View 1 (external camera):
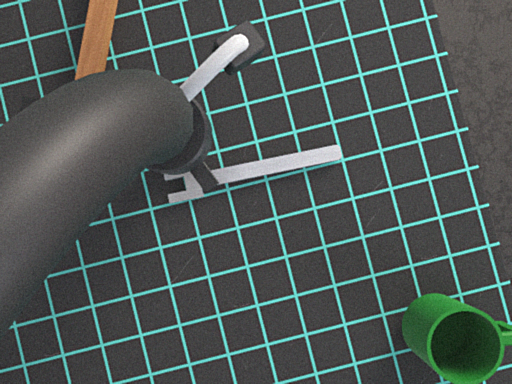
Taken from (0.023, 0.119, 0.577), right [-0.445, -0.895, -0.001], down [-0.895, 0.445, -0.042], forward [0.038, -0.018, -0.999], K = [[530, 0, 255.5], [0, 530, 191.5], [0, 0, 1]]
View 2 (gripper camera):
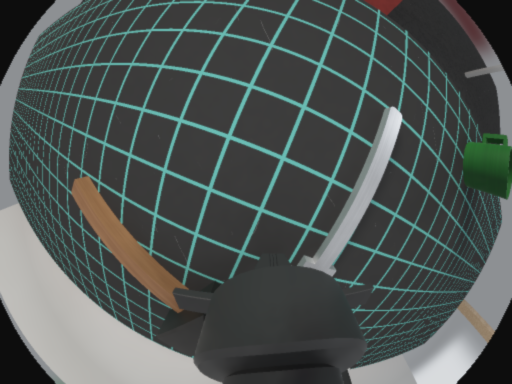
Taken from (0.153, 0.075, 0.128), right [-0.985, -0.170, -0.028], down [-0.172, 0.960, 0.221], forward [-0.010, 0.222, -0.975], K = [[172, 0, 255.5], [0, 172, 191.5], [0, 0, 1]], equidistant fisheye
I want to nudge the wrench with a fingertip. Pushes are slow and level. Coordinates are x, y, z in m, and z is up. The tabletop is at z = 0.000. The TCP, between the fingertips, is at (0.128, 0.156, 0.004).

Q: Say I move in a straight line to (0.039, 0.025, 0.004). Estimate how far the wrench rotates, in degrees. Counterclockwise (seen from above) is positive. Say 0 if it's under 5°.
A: -10

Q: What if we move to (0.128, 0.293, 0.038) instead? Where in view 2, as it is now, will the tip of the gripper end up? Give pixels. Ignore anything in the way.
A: (247, 357)

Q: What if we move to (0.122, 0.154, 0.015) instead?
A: (280, 262)
